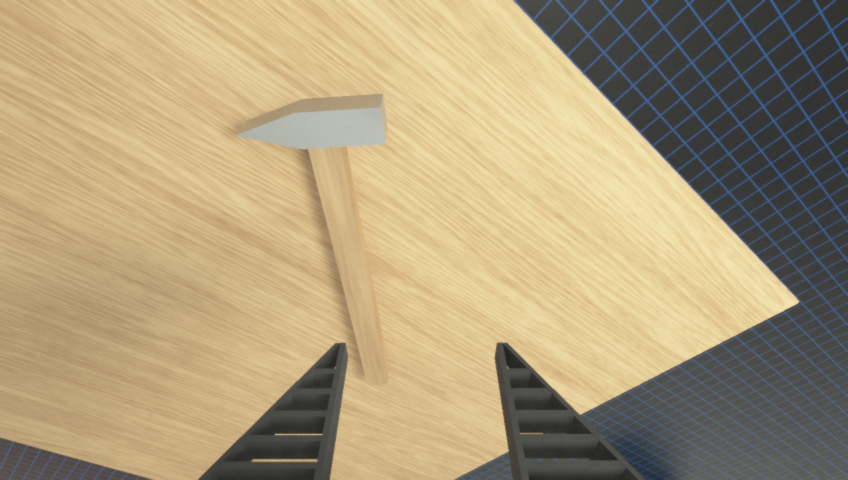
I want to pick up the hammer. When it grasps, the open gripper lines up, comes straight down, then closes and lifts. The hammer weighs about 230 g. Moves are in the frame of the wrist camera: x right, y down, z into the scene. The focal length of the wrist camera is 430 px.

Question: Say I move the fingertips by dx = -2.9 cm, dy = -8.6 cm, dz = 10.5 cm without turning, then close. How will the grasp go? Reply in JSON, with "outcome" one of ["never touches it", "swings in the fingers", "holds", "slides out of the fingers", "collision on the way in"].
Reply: {"outcome": "collision on the way in"}

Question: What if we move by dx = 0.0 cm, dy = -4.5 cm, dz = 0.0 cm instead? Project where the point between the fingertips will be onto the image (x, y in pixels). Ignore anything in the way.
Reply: (421, 213)

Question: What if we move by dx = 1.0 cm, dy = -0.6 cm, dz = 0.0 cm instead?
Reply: (452, 331)

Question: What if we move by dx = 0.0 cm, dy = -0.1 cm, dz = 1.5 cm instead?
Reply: (421, 335)

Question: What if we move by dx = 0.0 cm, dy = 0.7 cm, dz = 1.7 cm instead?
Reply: (421, 358)

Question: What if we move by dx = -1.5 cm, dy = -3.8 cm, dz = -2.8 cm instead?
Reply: (365, 231)

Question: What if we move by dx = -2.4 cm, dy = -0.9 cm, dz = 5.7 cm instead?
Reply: (370, 299)

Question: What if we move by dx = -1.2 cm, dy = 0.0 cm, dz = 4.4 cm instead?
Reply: (394, 324)

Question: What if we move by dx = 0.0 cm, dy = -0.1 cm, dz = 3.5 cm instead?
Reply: (421, 325)
